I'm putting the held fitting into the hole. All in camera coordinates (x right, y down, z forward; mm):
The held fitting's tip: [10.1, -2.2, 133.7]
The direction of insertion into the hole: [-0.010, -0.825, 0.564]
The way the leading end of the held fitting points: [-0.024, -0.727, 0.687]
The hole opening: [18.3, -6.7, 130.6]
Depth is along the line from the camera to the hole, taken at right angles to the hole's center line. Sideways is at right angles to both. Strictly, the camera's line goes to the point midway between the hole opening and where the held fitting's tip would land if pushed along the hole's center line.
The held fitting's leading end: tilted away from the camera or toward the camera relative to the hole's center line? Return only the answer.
away
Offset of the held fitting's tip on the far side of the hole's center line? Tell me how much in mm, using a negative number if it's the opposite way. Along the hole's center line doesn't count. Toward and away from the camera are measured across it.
3.8
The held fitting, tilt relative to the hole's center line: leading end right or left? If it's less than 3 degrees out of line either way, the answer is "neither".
neither
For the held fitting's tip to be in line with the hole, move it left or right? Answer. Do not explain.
right
